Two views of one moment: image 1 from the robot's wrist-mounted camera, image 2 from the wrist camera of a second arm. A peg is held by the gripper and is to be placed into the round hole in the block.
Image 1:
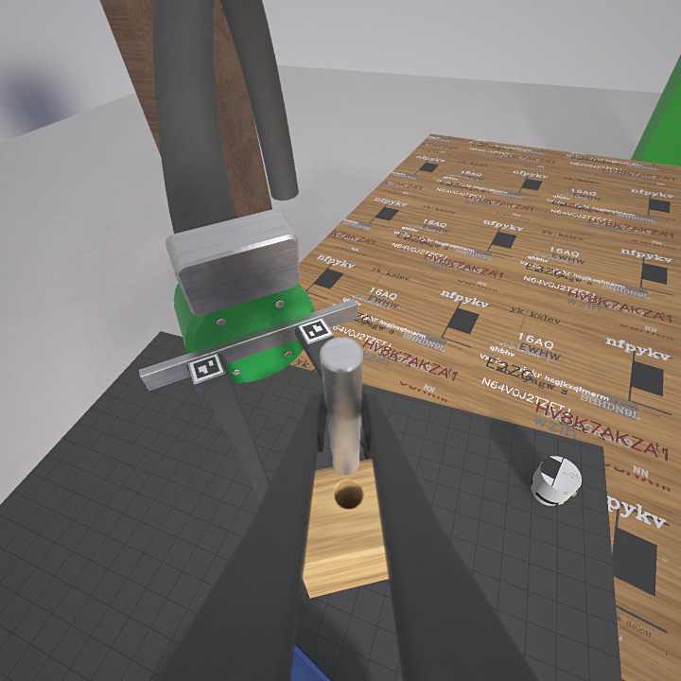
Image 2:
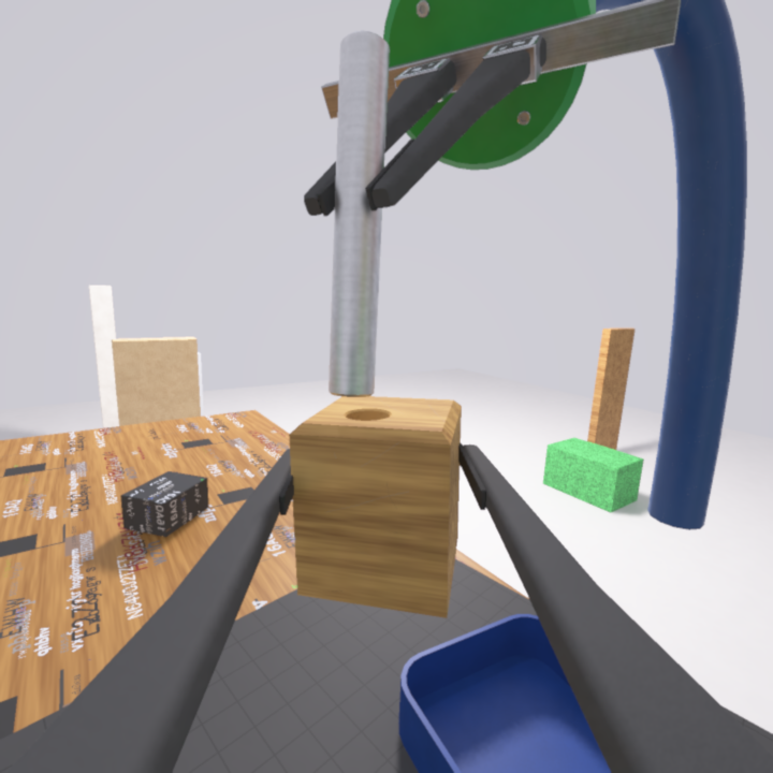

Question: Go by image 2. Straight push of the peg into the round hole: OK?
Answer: Not yet. Tilt the peg's back end 3 deg left and 5 deg toward the camera, pivoting on its tip. Move the peg 4 mm right and 9 mm away from the camera. Then slide it straight in.
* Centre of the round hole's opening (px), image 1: (348, 493)
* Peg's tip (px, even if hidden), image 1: (345, 462)
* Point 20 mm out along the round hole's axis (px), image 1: (348, 470)
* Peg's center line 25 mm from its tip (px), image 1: (344, 436)
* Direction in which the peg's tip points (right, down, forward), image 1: [0.03, 0.60, 0.80]
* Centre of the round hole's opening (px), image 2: (367, 414)
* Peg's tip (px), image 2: (351, 394)
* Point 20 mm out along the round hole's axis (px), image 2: (366, 333)
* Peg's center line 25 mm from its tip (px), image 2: (355, 282)
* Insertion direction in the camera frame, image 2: [0.01, 0.98, 0.19]
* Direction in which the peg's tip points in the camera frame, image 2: [-0.05, 0.99, 0.10]
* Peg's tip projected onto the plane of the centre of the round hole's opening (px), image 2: (352, 424)
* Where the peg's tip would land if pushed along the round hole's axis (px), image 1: (346, 470)
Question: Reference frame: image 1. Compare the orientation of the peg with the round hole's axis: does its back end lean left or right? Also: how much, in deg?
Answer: Left, 1 deg
